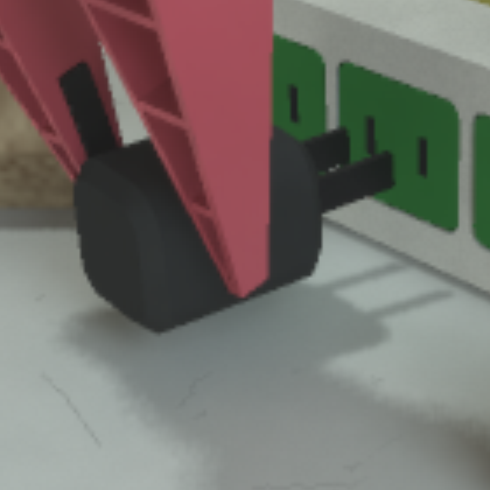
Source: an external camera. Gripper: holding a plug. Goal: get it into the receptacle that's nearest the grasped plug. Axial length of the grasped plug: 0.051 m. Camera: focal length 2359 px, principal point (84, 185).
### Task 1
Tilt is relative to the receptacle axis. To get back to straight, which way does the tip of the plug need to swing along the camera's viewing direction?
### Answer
Away from the camera
